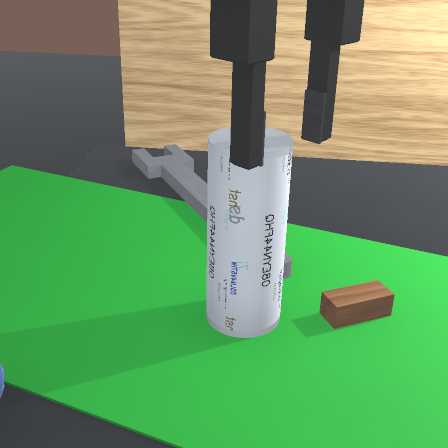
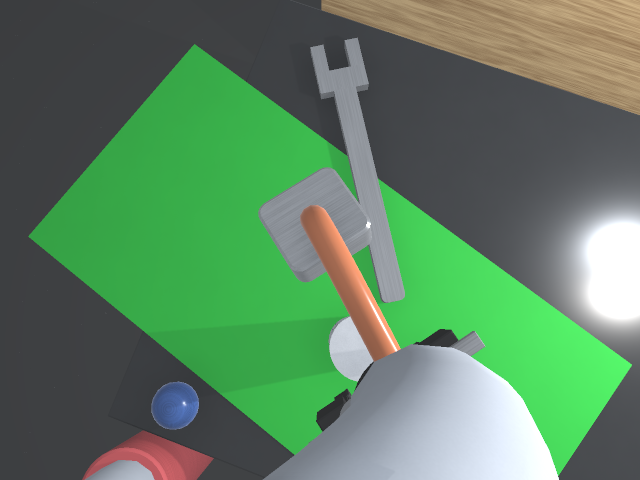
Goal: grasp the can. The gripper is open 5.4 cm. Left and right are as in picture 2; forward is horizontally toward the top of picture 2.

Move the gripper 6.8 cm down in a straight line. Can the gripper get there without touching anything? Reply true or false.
true
